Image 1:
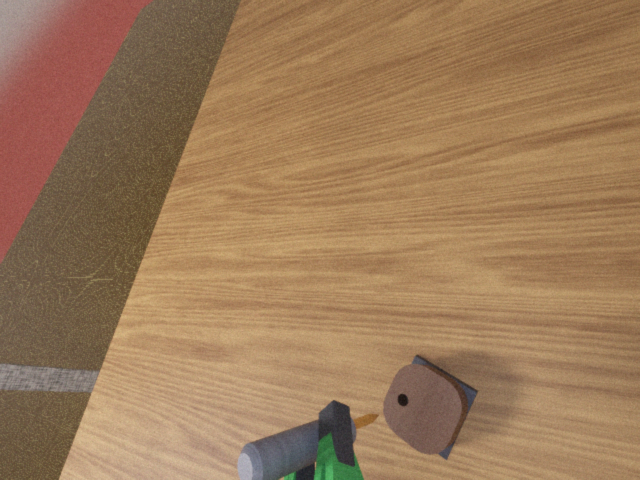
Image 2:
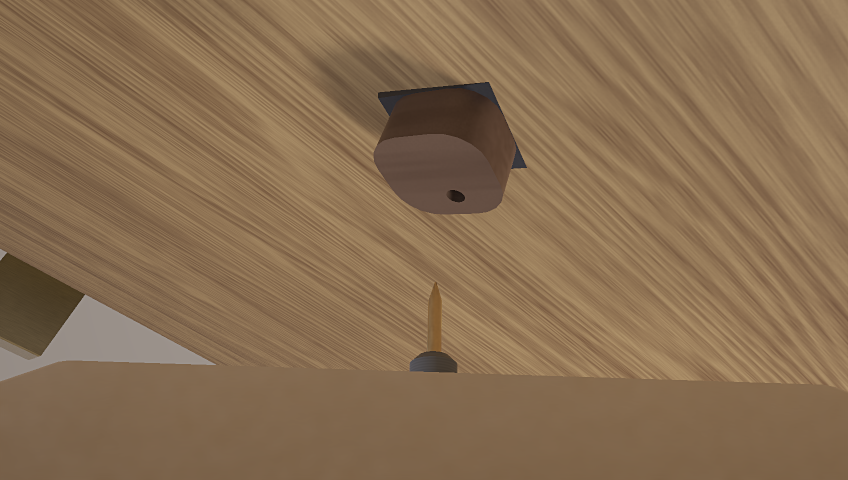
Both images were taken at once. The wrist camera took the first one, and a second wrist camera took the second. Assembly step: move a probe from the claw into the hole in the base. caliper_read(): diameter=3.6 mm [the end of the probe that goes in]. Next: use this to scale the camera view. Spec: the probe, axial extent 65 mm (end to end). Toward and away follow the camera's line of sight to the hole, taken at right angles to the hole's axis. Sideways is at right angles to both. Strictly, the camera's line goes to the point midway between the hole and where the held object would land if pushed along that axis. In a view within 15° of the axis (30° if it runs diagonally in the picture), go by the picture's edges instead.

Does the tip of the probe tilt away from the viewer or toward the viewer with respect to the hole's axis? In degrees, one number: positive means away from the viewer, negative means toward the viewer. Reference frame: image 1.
-14
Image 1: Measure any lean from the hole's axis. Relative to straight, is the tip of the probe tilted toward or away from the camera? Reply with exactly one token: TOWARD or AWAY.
TOWARD
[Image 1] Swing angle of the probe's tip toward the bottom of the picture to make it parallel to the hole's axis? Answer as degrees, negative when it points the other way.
5
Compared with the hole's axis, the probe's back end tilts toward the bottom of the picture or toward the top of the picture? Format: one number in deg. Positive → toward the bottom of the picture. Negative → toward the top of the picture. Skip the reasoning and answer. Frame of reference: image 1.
5
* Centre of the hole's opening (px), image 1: (402, 400)
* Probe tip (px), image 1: (378, 415)
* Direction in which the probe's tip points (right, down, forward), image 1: [0.70, 0.16, 0.70]
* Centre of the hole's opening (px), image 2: (455, 196)
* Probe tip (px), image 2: (435, 282)
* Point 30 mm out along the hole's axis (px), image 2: (425, 284)
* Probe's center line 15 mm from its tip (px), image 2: (434, 336)
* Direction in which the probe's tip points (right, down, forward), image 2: [0.03, -0.85, 0.53]
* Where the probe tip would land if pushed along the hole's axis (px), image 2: (465, 192)
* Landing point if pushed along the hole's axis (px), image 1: (402, 409)
